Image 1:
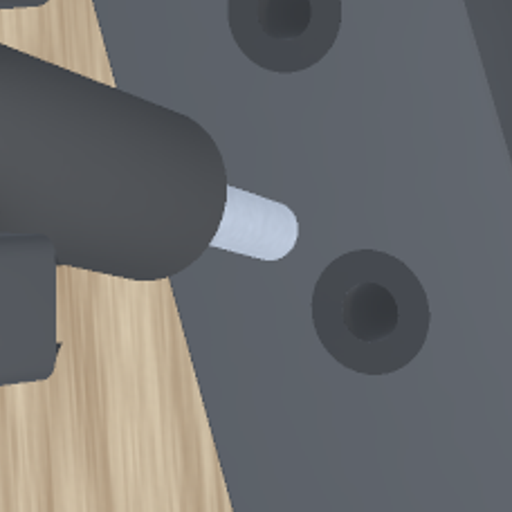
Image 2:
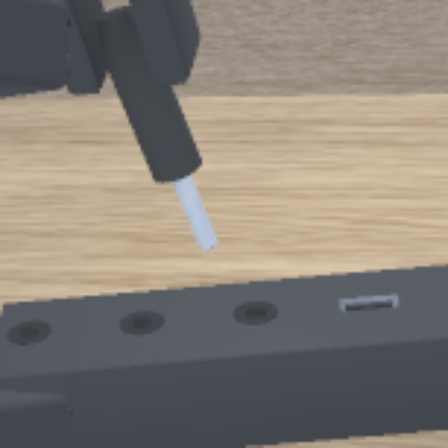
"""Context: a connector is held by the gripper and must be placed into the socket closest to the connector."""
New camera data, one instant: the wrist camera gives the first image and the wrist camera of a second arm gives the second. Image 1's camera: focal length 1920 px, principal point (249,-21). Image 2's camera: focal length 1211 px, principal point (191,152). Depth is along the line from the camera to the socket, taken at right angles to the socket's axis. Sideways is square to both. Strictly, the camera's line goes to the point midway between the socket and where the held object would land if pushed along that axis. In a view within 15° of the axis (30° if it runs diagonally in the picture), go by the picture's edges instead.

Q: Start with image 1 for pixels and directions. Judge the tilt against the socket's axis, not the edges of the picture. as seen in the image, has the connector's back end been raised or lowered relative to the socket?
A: it's been raised.

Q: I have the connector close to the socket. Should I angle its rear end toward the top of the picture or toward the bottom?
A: Bottom

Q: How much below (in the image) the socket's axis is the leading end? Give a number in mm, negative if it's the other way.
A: -7.9

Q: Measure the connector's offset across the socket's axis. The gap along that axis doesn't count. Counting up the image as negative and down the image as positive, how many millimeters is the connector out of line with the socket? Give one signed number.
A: -7.9 mm

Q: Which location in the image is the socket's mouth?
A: (369,312)

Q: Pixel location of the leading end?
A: (274,232)

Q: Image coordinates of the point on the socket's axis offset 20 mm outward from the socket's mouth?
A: (264,366)

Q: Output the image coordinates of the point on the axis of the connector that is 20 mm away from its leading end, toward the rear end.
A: (133,189)

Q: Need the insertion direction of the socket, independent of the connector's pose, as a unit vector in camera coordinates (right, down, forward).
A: [0.41, -0.02, 0.91]

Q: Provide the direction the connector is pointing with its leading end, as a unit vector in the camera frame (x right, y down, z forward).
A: [0.43, 0.24, 0.87]

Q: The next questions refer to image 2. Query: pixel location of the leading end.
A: (209,247)

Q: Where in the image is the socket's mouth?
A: (255,312)

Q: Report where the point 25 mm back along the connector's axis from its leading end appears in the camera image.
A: (165,139)

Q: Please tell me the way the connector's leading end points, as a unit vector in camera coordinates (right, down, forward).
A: [0.35, 0.88, 0.33]

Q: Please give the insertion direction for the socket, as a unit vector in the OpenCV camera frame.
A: [0.09, 0.92, 0.38]

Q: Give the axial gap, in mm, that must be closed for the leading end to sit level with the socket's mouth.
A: 15.5 mm

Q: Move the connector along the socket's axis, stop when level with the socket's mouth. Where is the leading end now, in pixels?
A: (216,313)

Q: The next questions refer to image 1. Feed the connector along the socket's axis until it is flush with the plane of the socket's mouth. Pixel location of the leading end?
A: (355,203)

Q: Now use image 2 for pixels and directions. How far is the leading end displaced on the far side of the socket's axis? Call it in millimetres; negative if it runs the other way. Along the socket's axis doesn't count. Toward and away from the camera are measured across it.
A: 1.3

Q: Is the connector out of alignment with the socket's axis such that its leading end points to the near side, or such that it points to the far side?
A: near side

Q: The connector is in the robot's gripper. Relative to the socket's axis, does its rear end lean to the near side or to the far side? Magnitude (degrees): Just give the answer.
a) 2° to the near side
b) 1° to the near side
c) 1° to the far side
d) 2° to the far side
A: d
